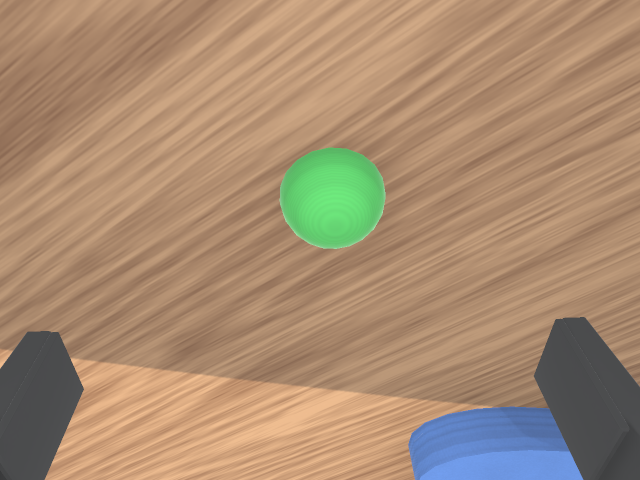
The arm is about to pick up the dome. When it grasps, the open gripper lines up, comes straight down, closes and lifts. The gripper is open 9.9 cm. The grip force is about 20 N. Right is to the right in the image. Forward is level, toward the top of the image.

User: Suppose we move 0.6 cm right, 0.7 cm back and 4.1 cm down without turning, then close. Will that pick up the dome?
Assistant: No.

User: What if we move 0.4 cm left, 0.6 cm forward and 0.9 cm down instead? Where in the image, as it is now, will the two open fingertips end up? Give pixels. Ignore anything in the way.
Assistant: (63, 310) and (517, 299)

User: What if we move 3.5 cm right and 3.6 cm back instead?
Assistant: (253, 452) and (639, 439)

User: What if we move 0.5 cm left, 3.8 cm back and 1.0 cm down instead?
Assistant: (108, 425) and (471, 414)
